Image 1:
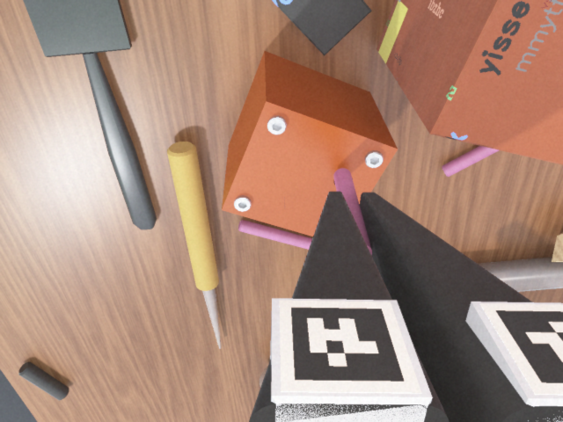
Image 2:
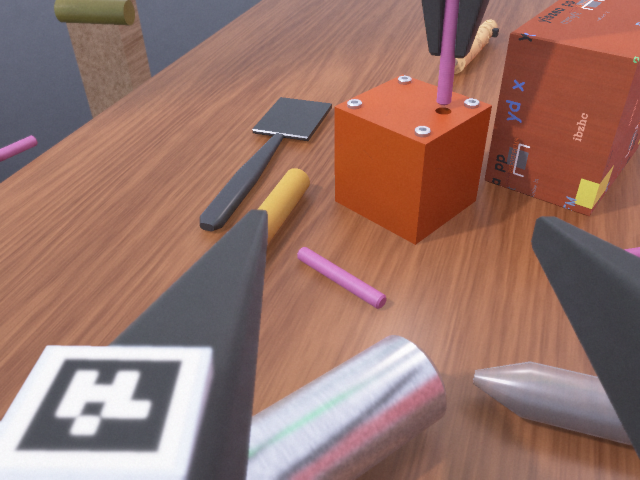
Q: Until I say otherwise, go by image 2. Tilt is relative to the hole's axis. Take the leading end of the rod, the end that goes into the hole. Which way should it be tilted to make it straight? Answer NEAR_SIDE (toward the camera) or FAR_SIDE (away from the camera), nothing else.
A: FAR_SIDE
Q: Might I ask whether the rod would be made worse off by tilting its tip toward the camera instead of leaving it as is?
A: Yes
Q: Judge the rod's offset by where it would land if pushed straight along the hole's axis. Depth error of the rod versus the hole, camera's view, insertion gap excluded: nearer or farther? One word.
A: farther
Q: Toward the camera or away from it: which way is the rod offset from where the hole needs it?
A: Away
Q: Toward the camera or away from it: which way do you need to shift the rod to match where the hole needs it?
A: Toward
